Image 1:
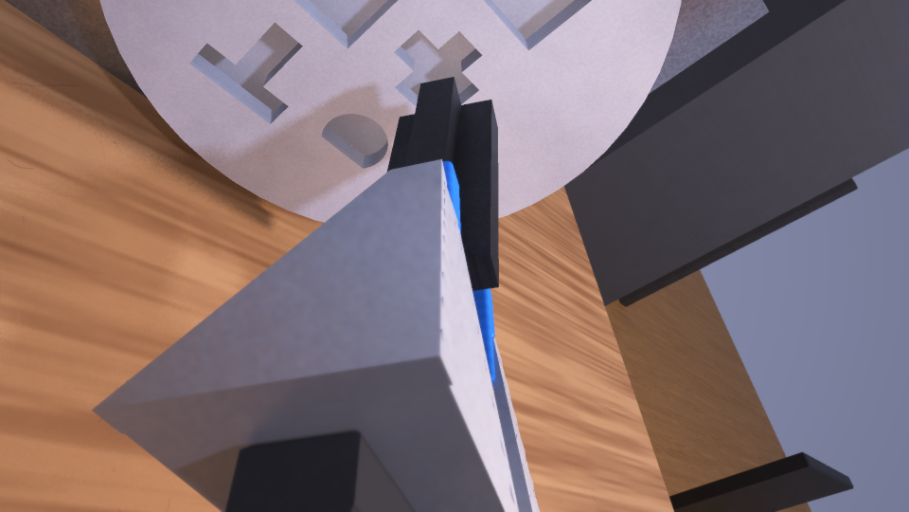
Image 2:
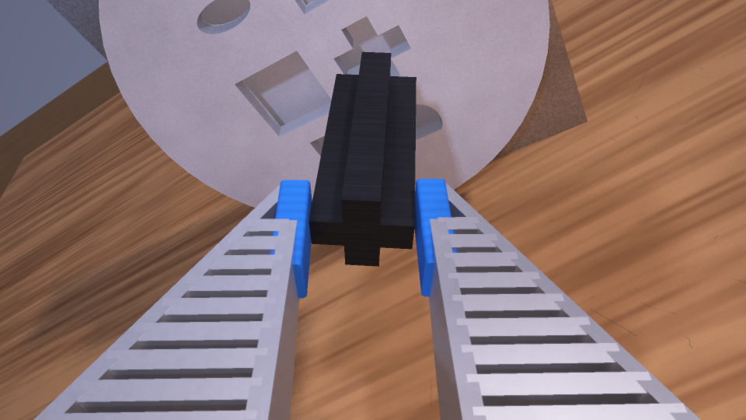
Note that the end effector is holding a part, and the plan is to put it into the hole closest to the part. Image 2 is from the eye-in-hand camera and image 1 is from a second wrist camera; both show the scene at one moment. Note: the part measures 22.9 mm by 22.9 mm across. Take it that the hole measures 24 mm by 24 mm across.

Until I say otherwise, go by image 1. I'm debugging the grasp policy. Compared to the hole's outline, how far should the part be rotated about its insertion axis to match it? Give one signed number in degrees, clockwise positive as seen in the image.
-29°

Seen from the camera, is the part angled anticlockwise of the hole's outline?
No

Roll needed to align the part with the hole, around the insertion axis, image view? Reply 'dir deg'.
ccw 29

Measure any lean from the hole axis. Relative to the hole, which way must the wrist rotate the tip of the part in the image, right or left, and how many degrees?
Left, 4 degrees

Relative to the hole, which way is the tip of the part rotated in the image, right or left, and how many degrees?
Right, 4 degrees

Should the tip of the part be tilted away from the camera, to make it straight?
No

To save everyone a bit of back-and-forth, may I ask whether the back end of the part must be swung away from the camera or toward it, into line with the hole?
Away

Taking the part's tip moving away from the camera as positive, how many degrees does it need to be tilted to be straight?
-4°

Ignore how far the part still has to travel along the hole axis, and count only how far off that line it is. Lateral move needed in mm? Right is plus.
-2.7 mm

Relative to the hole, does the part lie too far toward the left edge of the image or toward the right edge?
It lies too far toward the right edge.

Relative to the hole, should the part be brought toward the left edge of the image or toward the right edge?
It should be brought toward the left edge.
